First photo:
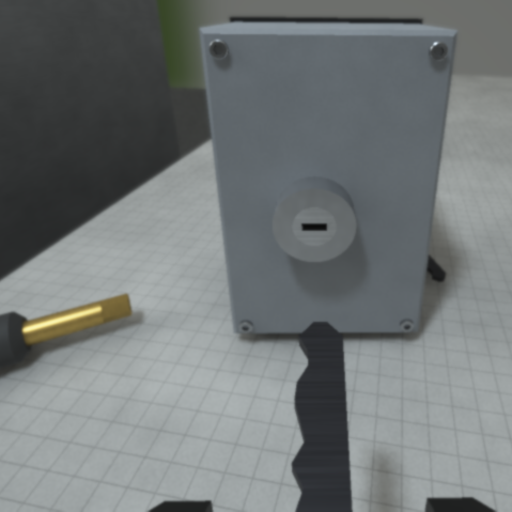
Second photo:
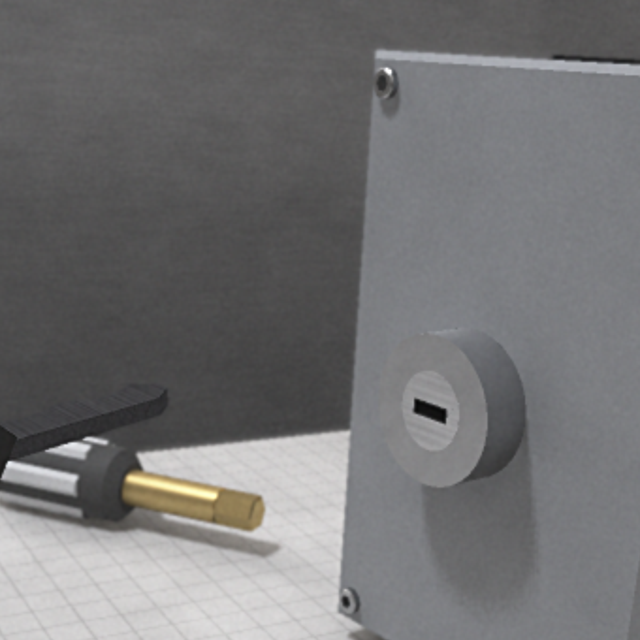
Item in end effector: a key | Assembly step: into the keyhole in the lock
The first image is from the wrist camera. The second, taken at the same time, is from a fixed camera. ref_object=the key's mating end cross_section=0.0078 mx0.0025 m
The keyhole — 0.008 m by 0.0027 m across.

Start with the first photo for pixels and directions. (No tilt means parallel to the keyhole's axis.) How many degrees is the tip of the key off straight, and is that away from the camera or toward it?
7.4°, toward the camera

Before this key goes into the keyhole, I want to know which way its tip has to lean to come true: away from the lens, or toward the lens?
Away from the lens

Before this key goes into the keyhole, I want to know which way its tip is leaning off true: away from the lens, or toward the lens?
Toward the lens

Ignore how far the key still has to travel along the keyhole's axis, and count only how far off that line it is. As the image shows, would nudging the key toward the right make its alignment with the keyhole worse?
Yes

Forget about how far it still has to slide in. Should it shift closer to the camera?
No

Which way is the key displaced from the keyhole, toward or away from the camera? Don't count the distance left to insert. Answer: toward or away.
toward
